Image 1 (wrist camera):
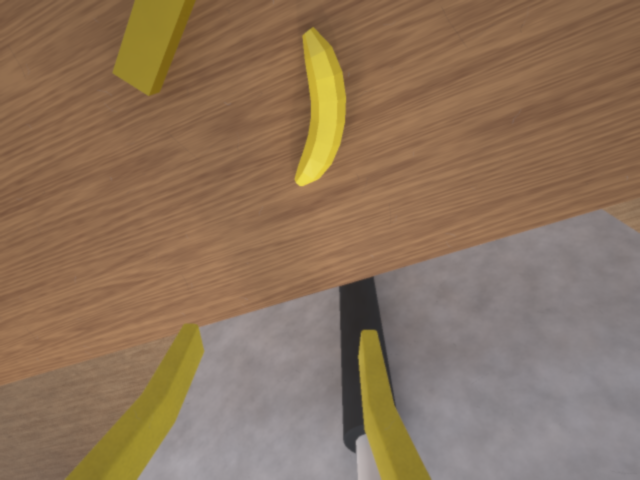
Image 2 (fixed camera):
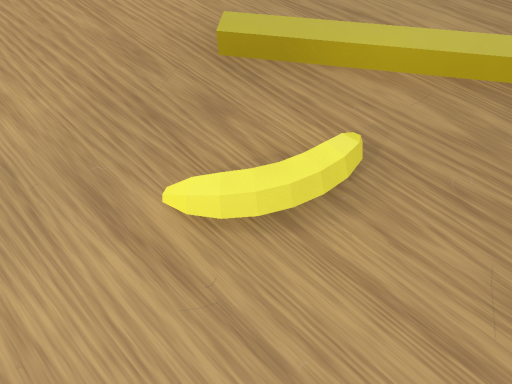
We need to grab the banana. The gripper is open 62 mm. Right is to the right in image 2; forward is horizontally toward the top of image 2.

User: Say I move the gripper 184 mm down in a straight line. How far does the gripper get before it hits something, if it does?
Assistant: All the way
